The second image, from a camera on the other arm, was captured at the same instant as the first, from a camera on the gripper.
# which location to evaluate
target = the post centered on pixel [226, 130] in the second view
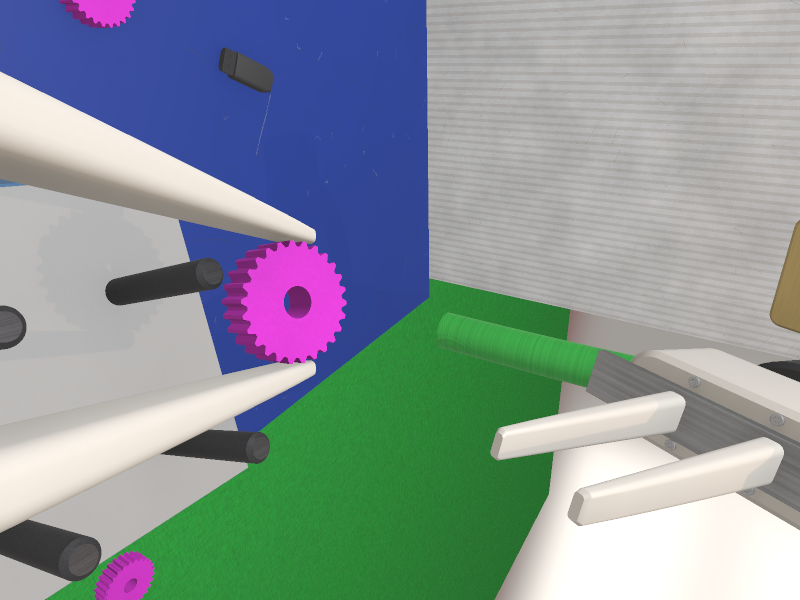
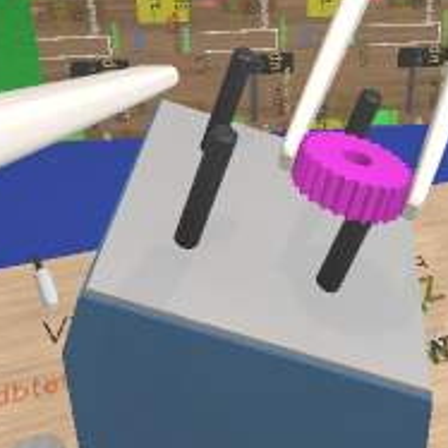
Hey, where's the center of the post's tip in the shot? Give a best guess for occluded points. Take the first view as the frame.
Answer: (261, 448)
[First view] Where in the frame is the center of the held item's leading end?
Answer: (276, 302)
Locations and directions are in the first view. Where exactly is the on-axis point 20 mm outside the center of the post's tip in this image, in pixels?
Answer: (311, 451)
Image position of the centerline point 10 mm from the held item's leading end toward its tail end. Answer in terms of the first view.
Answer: (295, 302)
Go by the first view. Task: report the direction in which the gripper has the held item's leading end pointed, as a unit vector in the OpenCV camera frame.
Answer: [-0.69, 0.00, 0.73]
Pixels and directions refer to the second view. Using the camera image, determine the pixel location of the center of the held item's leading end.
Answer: (346, 191)
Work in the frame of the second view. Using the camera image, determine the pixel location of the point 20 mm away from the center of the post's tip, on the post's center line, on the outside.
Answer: (244, 80)
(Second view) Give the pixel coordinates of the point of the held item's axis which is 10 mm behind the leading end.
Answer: (356, 161)
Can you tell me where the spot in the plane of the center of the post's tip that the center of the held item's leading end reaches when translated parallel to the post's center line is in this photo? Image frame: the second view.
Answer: (341, 200)
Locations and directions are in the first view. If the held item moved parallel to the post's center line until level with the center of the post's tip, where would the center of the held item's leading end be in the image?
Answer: (267, 303)
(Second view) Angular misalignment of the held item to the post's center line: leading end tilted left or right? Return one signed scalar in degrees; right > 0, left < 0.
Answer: 4
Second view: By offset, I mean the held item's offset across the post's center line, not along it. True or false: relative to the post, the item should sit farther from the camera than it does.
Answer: True
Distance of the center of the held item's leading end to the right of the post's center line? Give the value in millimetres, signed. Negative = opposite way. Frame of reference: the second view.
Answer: 41.6
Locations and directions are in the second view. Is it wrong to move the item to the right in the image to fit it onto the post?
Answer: Yes
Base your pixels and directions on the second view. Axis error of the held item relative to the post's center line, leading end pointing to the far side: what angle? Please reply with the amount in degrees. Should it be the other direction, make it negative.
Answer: -12
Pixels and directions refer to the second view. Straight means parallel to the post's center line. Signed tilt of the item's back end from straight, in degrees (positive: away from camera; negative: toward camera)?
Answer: +12°
